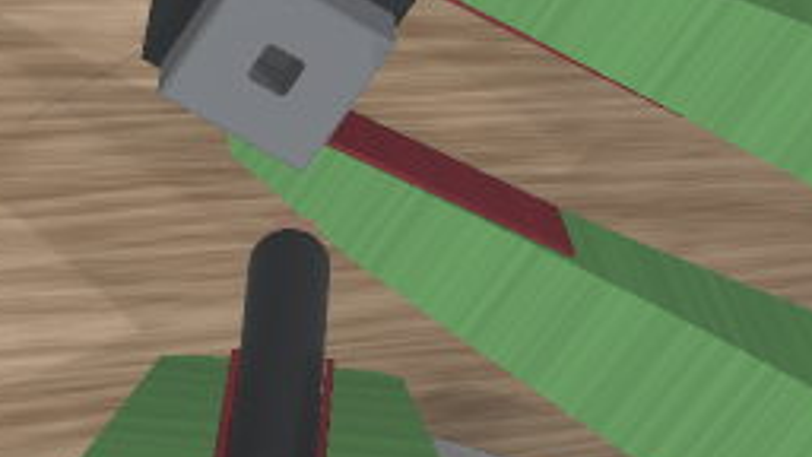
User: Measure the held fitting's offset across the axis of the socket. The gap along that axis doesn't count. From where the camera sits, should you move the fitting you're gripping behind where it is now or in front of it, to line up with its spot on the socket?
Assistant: In front

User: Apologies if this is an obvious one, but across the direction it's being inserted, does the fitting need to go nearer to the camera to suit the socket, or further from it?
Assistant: nearer

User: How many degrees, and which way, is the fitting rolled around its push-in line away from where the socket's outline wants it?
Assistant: 18° counterclockwise.

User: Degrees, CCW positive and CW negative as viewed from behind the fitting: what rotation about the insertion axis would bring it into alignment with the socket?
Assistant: -18°

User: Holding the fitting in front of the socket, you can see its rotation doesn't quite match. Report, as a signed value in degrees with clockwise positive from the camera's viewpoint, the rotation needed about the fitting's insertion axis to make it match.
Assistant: +18 degrees

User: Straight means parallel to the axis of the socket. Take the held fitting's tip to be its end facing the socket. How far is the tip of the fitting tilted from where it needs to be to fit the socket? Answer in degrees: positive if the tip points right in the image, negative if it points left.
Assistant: +2°

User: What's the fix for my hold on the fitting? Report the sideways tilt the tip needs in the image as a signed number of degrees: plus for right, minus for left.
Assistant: -2°

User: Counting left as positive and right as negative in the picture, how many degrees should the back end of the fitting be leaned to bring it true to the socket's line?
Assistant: -2°

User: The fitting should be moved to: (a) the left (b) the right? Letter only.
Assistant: a
